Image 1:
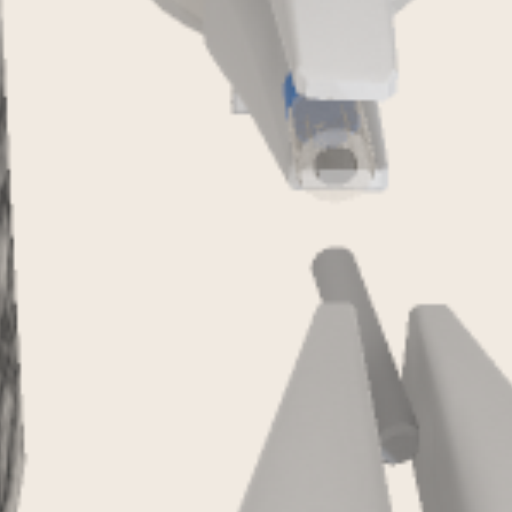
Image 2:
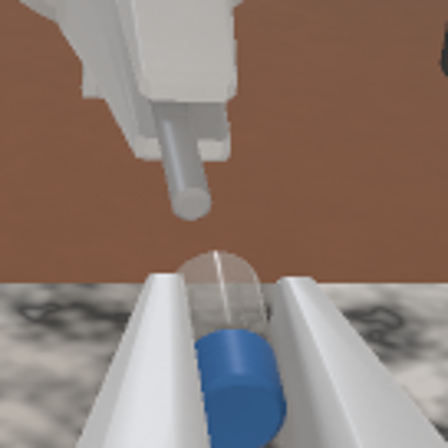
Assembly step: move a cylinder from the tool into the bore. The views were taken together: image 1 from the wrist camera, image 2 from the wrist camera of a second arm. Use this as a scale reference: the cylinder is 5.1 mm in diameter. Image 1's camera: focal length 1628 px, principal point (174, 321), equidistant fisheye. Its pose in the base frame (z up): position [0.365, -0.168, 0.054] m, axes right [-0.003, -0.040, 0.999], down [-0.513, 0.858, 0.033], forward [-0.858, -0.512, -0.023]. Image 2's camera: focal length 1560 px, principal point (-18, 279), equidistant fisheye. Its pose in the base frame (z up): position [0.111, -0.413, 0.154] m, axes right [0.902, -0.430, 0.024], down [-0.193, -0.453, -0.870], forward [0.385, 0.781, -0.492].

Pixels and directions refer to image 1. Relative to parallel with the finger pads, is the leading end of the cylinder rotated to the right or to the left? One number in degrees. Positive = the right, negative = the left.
-7
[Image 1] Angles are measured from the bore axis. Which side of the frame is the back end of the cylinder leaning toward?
Right
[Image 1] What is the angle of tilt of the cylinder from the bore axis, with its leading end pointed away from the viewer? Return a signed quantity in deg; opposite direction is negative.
-5
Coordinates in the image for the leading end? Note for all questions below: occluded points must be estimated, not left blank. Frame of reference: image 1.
(332, 262)
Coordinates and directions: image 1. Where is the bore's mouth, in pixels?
(335, 166)
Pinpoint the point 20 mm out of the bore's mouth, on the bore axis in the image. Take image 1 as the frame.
(351, 245)
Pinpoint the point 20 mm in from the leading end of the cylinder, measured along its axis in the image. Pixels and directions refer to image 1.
(371, 370)
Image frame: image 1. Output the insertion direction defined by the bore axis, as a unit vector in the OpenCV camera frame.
[-0.01, -0.53, 0.85]
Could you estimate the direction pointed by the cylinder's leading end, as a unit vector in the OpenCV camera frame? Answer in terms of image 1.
[-0.12, -0.58, 0.81]
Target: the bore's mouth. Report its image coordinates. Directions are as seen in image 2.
(214, 290)
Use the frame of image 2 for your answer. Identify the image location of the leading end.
(192, 207)
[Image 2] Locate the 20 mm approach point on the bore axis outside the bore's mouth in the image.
(198, 203)
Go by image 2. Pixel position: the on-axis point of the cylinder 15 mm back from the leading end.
(177, 141)
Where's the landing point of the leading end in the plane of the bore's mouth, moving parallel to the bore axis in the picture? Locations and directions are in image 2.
(211, 309)
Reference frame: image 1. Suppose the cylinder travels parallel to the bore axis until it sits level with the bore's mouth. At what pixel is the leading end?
(315, 166)
